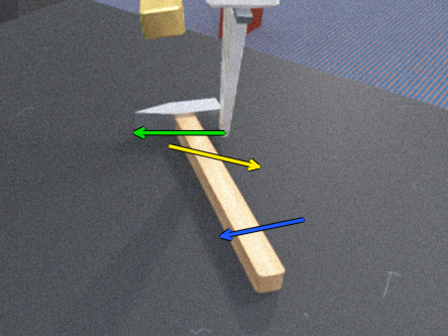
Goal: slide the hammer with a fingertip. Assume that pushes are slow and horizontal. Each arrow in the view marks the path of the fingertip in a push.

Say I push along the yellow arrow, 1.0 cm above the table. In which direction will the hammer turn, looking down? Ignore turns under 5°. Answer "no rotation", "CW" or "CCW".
CCW
